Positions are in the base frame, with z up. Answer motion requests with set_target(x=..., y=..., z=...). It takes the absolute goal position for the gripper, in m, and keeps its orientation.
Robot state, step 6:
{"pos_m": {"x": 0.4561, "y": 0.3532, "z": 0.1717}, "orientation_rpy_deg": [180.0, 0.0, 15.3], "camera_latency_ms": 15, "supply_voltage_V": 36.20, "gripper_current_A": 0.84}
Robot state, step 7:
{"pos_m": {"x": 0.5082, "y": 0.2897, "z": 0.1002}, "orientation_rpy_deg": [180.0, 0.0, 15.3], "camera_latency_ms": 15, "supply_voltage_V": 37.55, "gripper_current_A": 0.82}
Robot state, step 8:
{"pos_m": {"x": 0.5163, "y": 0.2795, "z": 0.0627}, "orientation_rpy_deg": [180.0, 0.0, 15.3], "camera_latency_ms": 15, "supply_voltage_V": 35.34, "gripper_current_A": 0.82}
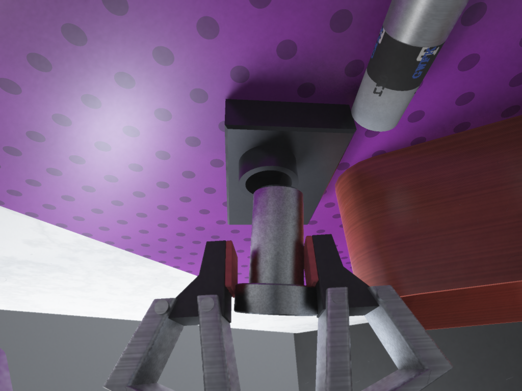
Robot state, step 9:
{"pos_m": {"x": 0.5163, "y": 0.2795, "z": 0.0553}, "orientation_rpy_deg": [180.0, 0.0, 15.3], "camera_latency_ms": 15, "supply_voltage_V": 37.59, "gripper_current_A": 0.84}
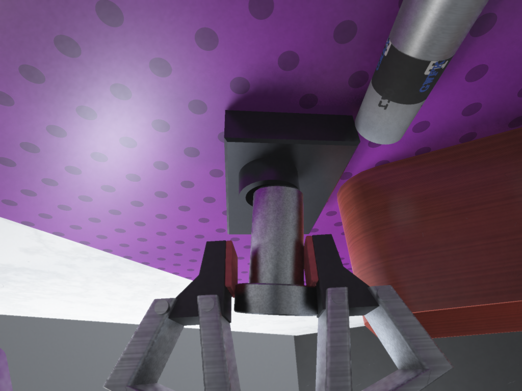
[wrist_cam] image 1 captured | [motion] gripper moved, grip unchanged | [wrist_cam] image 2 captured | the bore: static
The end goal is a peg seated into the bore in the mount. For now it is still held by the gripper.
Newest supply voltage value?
37.59 V

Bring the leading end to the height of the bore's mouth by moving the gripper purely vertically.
set_target(x=0.5163, y=0.2795, z=0.0530)

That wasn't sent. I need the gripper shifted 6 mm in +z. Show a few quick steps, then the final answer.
Now at {"x": 0.5163, "y": 0.2795, "z": 0.0553}
Move by {"x": 0.0000, "y": 0.0000, "z": 0.0060}
x: 0.5163 + 0.0000 = 0.5163
y: 0.2795 + 0.0000 = 0.2795
z: 0.0553 + 0.0060 = 0.0613
Answer: set_target(x=0.5163, y=0.2795, z=0.0613)
